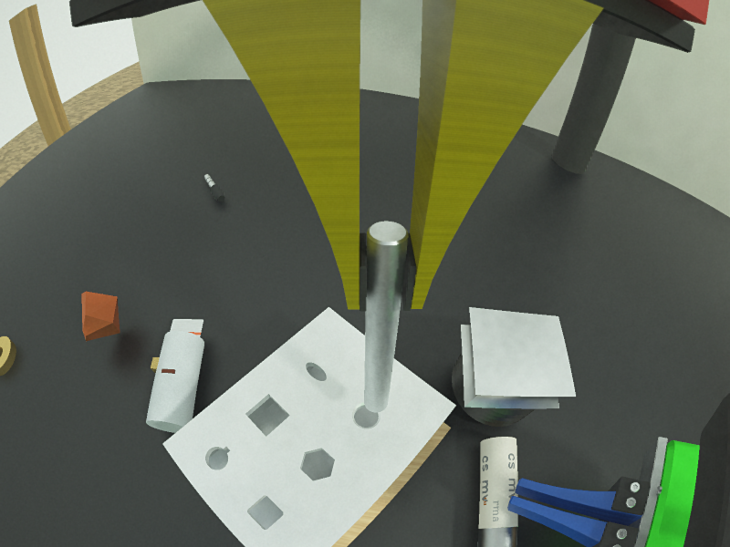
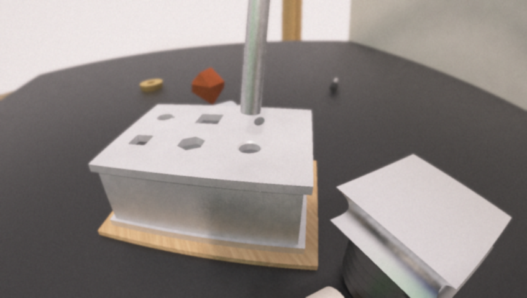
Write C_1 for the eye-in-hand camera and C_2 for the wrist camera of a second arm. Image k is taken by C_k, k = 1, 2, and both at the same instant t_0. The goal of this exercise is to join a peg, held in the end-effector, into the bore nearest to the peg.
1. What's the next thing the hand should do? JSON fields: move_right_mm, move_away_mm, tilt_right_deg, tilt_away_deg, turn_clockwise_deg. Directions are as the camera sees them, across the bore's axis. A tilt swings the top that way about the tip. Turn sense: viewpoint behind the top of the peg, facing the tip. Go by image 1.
{"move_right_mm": -2.7, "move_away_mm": 0.0, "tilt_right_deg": 4, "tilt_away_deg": -7, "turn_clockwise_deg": 0}
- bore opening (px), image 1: [366, 415]
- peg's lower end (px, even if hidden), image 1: [375, 402]
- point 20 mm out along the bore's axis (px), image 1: [369, 400]
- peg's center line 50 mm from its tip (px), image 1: [381, 321]
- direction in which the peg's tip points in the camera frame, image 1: [-0.01, 0.75, 0.66]
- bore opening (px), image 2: [249, 147]
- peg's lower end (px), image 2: [250, 113]
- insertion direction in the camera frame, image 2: [0.00, 0.87, 0.49]
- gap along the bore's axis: 19.2 mm
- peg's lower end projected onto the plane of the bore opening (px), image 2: [251, 149]
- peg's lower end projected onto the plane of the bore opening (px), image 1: [372, 416]
